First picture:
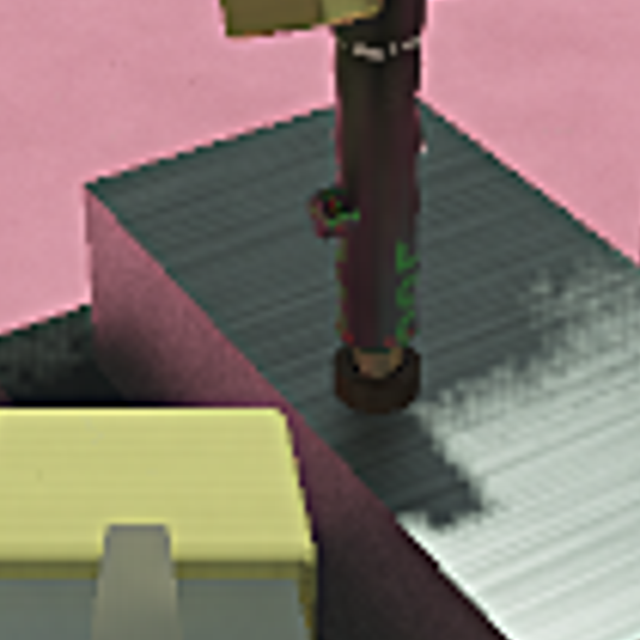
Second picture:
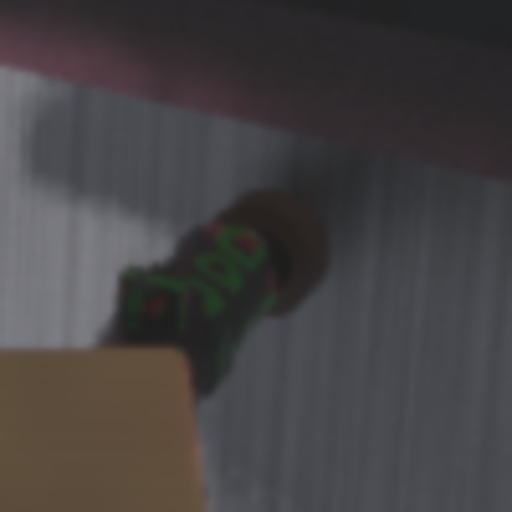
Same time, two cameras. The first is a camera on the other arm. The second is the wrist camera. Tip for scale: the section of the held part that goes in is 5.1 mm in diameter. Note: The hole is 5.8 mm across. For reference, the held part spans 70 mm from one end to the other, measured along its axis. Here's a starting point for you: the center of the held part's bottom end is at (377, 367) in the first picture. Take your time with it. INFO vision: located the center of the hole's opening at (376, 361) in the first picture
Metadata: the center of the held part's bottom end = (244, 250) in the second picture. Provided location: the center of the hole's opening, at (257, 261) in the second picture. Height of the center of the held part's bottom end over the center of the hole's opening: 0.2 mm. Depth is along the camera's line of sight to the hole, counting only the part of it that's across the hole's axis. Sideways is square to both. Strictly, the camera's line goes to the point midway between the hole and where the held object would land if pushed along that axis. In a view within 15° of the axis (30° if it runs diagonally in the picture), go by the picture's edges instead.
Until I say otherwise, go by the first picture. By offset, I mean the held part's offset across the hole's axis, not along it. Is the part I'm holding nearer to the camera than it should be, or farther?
It's nearer than it should be.
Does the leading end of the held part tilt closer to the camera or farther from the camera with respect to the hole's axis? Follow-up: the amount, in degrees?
closer, 4°
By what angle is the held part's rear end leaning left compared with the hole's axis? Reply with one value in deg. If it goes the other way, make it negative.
1
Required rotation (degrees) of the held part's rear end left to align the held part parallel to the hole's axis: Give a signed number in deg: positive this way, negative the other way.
-1
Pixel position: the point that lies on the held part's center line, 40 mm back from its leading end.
(377, 47)
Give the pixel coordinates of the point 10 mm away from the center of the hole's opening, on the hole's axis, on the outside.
(378, 290)
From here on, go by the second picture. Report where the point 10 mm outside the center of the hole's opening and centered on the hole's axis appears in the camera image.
(209, 307)
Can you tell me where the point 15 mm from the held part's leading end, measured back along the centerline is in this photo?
(180, 327)
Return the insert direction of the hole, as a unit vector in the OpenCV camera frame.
[0.47, -0.18, 0.87]
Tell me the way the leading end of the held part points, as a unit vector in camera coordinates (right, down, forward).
[0.40, -0.21, 0.89]
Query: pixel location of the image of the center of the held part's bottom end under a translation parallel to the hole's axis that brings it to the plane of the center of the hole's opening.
(245, 249)
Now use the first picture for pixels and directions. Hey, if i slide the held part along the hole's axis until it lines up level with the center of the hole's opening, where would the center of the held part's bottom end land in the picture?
(377, 368)
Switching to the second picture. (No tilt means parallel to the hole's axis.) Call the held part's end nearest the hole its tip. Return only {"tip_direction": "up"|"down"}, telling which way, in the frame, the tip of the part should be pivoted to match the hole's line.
{"tip_direction": "down"}
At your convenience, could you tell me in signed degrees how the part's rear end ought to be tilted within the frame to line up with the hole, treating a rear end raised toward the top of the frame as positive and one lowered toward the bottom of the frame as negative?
+4°
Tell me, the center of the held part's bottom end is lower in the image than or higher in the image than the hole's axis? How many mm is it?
higher, 1.4 mm
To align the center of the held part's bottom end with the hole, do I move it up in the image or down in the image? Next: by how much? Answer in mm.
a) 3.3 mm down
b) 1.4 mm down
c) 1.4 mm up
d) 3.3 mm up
b
